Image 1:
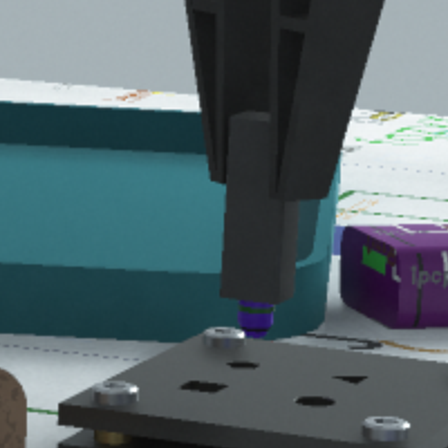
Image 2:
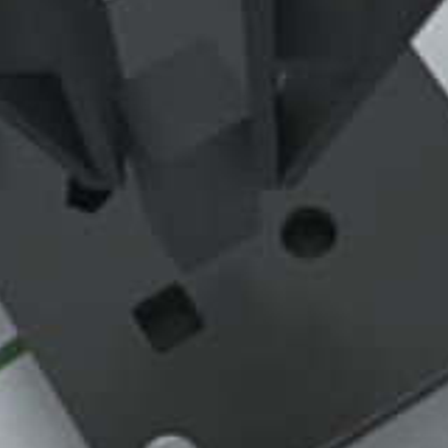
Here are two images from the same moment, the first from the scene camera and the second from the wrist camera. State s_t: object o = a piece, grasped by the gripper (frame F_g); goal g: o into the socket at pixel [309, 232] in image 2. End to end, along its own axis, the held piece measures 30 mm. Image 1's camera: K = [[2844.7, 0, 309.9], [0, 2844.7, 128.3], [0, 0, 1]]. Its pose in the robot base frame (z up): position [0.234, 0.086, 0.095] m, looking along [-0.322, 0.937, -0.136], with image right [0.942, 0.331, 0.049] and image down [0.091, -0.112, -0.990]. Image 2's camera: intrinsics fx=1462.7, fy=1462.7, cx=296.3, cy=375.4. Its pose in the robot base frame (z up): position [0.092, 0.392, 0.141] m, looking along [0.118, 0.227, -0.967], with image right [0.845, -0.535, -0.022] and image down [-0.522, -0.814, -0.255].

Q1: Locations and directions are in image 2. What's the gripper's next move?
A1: Shift the piece 9.6 mm right and 2.2 mm away from the camera. Then push it straight in.
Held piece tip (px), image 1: (254, 335)
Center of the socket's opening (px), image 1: (314, 401)
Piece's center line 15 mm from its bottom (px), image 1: (261, 225)
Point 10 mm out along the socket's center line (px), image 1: (318, 327)
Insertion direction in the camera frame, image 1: [-0.05, 0.99, 0.14]
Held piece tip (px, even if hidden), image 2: (207, 241)
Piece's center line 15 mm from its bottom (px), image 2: (196, 177)
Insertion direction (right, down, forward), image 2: [0.02, 0.25, 0.97]
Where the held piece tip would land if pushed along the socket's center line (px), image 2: (213, 267)
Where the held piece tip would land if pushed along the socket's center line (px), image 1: (251, 389)
